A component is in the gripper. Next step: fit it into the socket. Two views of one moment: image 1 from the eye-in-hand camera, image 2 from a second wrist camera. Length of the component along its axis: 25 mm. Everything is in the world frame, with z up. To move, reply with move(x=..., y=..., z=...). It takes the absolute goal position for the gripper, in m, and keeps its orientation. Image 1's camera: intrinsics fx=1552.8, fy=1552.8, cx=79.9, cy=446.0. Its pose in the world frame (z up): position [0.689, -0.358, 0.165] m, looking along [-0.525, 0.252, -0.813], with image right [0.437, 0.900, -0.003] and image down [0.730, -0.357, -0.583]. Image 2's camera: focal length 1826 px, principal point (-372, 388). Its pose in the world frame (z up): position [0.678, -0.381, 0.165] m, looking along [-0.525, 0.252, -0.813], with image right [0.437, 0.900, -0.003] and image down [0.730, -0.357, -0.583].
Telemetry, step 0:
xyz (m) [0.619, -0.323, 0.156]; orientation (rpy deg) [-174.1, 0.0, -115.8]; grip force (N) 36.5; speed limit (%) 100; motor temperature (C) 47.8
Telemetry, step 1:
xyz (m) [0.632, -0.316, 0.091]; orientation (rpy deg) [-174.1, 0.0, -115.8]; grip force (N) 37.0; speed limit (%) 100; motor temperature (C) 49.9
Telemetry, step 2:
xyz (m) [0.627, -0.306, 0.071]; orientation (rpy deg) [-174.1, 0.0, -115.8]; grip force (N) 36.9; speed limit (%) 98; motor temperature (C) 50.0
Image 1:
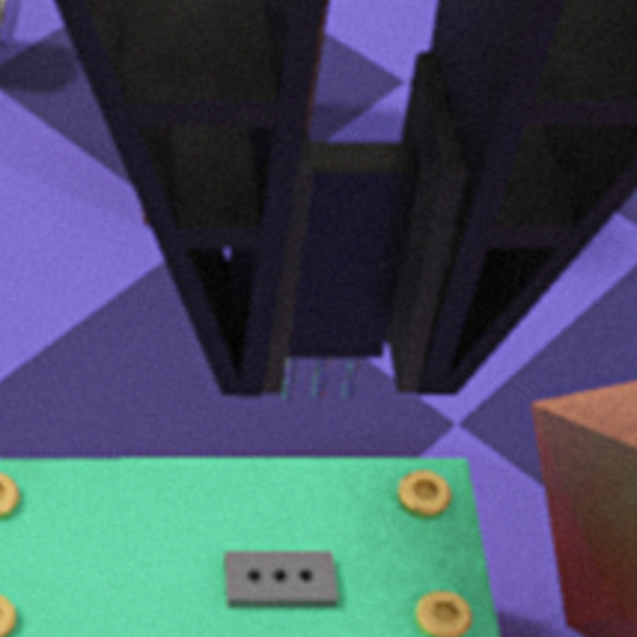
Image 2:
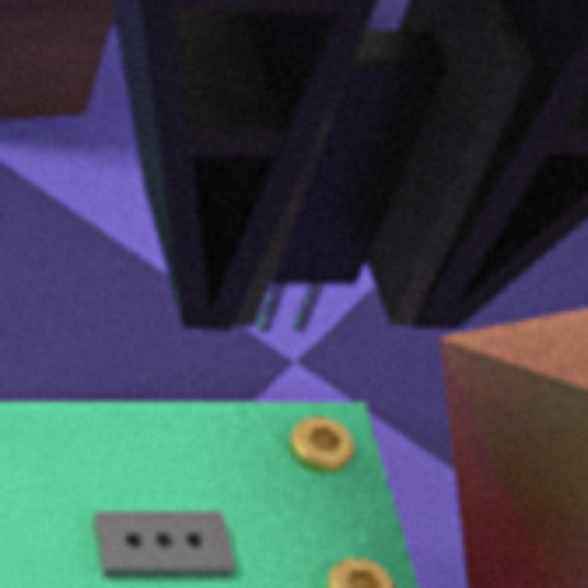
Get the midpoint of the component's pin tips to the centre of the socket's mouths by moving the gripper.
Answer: move(x=0.627, y=-0.306, z=0.042)
